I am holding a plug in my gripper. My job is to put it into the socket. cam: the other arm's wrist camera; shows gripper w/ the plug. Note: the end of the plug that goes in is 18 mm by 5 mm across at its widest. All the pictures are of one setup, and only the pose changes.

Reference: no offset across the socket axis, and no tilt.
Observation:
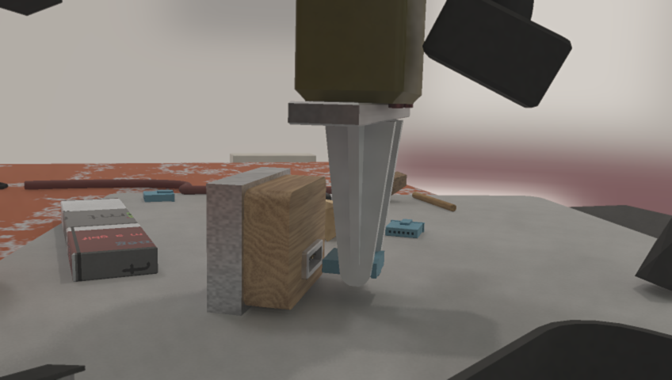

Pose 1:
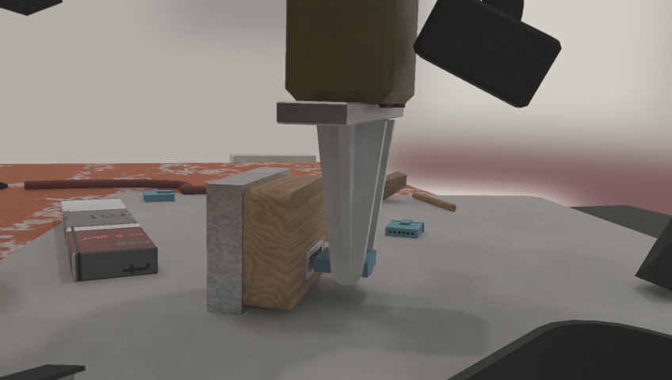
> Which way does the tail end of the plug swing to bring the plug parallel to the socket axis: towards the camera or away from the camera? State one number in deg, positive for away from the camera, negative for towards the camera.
0

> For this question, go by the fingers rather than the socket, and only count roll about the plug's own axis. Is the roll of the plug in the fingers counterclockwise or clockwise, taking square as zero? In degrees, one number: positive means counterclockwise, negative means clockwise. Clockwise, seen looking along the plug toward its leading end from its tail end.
0

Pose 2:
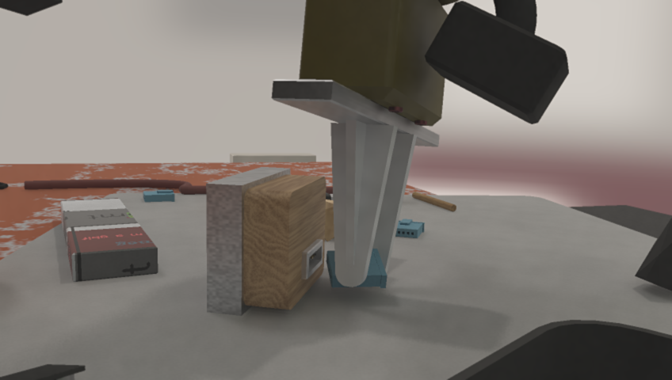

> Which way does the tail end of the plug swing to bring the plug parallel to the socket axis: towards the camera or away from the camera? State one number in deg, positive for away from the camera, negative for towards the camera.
-20

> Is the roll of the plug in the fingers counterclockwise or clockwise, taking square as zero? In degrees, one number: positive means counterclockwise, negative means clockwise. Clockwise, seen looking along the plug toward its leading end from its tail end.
27

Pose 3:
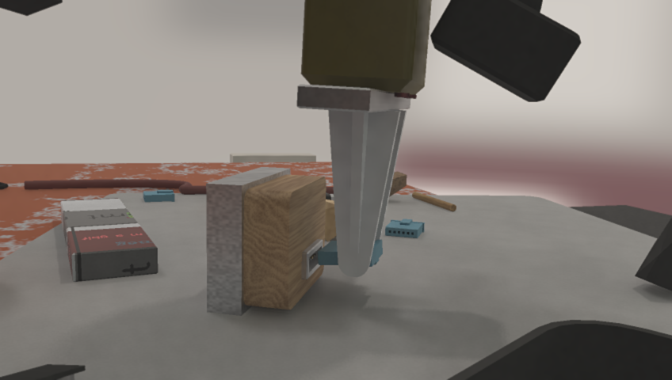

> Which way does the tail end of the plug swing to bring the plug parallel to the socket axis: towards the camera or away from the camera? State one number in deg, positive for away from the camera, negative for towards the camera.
4

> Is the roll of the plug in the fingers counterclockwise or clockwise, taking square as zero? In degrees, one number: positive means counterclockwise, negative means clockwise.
0

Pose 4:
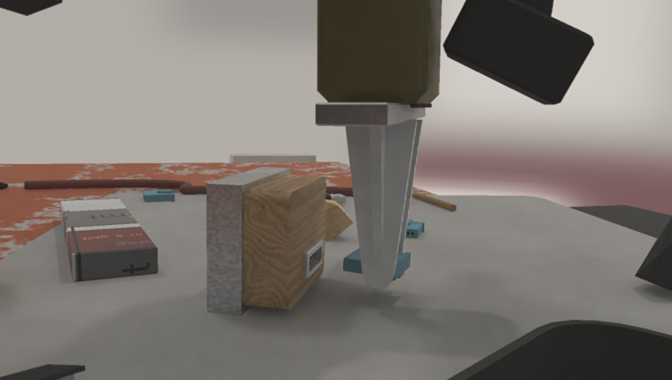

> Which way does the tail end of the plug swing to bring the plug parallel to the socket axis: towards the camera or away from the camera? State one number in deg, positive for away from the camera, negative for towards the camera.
10

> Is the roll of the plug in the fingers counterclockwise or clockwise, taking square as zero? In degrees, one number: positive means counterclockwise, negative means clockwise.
1

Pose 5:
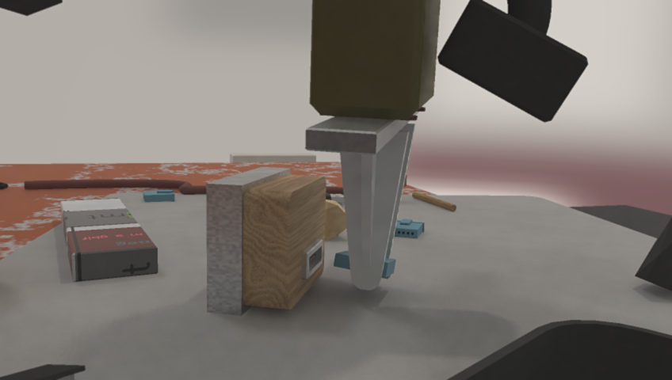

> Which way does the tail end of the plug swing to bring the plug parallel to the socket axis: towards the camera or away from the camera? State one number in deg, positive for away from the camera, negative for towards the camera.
2

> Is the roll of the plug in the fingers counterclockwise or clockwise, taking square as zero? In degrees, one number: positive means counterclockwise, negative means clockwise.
-15

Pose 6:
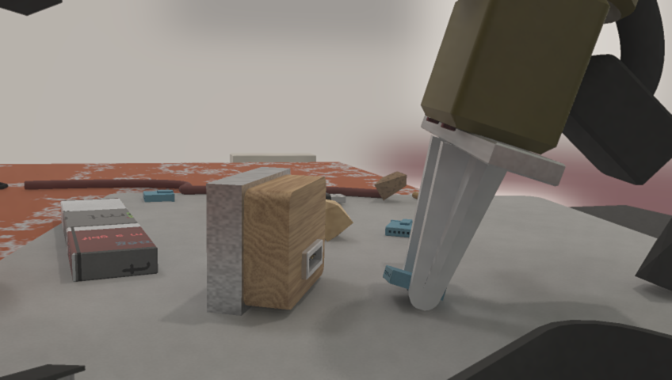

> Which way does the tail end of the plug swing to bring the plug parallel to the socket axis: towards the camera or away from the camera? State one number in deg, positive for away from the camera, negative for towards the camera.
-17

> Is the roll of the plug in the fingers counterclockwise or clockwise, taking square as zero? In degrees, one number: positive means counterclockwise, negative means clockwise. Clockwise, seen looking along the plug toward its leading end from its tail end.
-12

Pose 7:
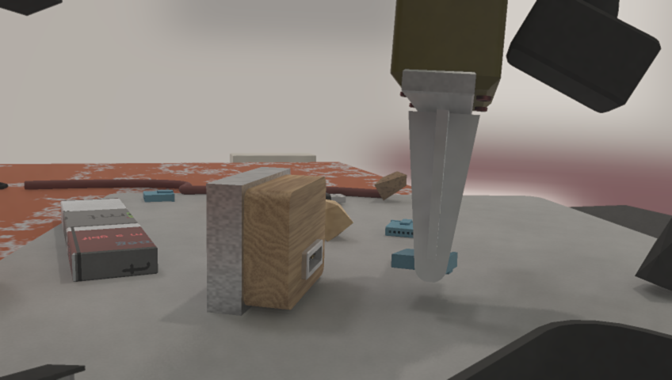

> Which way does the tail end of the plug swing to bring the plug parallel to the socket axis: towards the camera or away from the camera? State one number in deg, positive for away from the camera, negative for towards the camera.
11

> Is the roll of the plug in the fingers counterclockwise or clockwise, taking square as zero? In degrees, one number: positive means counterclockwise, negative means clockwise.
0
